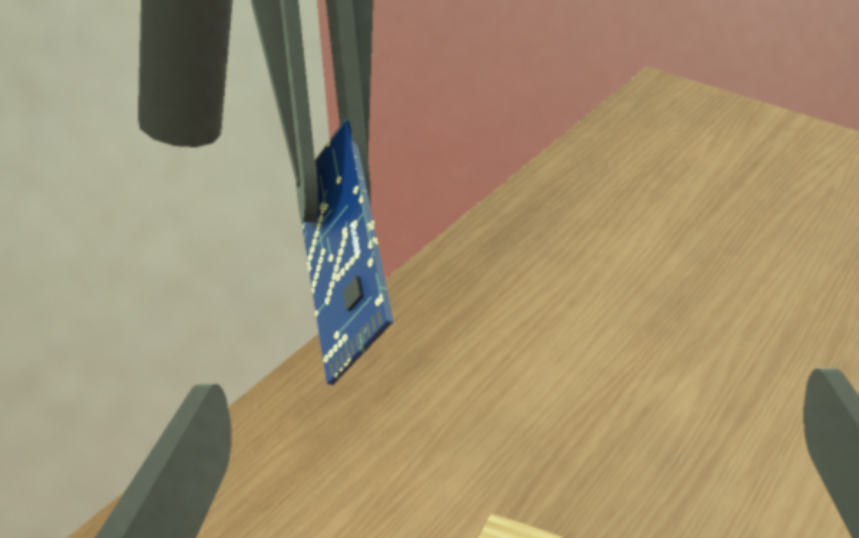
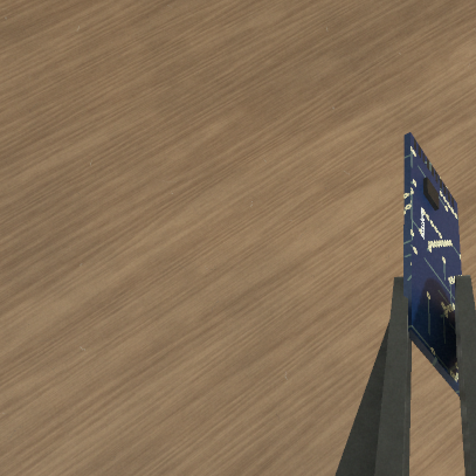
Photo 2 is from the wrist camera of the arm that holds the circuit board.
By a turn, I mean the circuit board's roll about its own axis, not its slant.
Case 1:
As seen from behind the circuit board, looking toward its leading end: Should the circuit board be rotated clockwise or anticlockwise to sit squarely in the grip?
clockwise

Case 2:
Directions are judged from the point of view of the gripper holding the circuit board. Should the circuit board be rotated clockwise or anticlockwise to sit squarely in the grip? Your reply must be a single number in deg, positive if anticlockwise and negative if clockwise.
-27

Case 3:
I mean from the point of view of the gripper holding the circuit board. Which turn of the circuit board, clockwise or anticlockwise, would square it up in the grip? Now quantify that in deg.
27° clockwise
